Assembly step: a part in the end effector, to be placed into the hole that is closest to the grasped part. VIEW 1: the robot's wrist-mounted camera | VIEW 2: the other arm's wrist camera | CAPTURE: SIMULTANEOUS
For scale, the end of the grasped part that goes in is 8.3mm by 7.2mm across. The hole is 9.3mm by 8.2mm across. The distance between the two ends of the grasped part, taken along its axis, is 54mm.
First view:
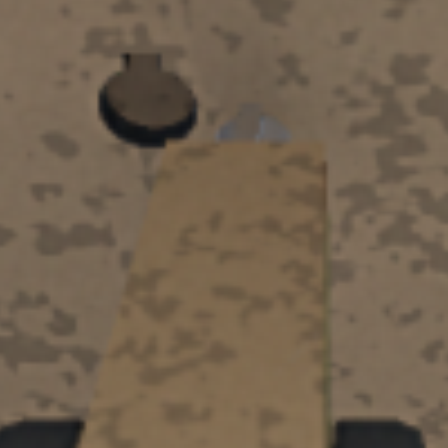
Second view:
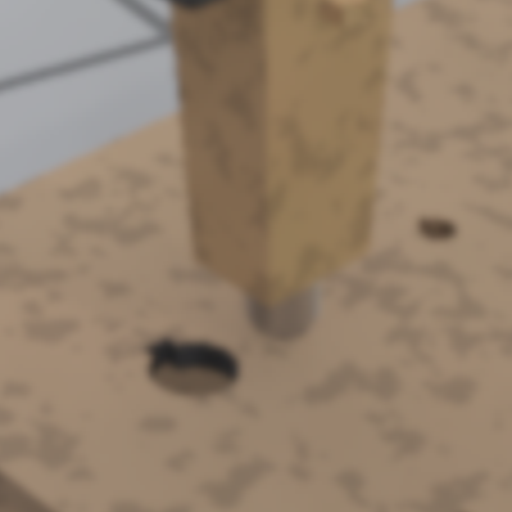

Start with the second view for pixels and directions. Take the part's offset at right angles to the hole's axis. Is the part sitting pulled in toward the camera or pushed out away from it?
Pushed out away from the camera, 5 mm.
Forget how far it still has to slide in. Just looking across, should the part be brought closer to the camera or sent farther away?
closer
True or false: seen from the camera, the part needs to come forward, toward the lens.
True
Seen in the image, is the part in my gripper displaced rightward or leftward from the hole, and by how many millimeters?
Rightward, 8 mm
